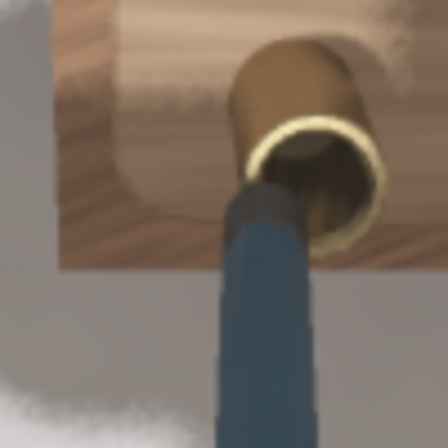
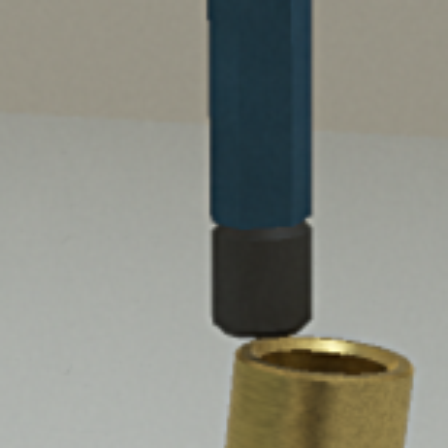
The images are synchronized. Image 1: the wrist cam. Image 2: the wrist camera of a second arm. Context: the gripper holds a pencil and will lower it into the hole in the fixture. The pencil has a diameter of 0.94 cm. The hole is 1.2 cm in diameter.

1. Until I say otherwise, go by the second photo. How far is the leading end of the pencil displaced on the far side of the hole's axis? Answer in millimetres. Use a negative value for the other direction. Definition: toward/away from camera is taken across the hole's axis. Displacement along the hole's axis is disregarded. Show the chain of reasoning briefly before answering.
The second photo: leading end at (262, 329), hole at (324, 356)
The first photo: leading end at (265, 219), hole at (314, 187)
Let g be the gap along the axis, d the offset away from the second photo's camera, and s the offset to the right in the second photo
s ≈ -6.1 mm
In the second photo it looks 1.9 mm out along the axis: 0.97 g + 0.23 d = 1.9
In the first photo it looks 1.8 mm out along the axis: 0.31 g - 0.8 d - 0.52 s = 1.8
Solving: g = 1.4 mm, d = 2.3 mm
Answer: 2.3
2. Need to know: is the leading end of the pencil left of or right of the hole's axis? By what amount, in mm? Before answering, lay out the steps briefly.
Leading end at (262, 329), hole at (324, 356)
Gap along the axis ≈ 1.5 mm
Pushed straight in, it lands at (260, 345)
Its miss has a component of 65.2 px left
Scale that way ≈ 10.77 px/mm
Offset = 65.2 / 10.77 = 6.1 mm
Answer: left, 6.1 mm
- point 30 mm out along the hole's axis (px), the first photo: (339, 280)
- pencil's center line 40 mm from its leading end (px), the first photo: (266, 394)
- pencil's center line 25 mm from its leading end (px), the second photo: (259, 63)
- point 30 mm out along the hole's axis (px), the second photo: (362, 30)
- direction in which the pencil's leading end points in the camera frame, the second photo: [0.07, 0.94, 0.34]
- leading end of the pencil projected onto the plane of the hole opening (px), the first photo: (264, 215)
